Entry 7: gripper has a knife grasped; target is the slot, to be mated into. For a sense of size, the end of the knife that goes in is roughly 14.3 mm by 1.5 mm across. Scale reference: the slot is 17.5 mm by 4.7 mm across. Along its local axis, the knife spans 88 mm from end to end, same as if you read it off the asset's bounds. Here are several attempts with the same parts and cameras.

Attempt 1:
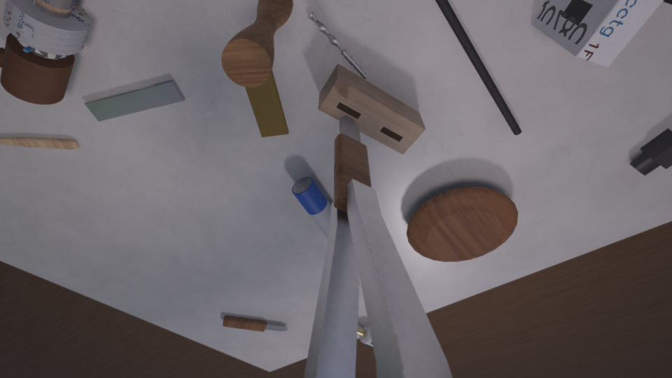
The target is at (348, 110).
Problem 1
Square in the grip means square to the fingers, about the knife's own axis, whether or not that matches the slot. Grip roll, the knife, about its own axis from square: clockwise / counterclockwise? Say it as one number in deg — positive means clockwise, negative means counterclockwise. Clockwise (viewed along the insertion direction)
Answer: 0

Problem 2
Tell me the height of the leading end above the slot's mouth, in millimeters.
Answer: 8.9 mm

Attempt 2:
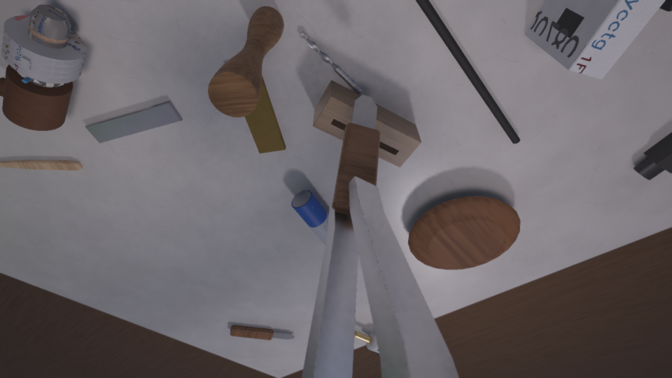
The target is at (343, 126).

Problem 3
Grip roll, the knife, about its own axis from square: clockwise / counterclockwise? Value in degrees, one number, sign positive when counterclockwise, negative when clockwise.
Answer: 16

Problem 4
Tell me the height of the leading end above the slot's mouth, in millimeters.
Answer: 4.1 mm
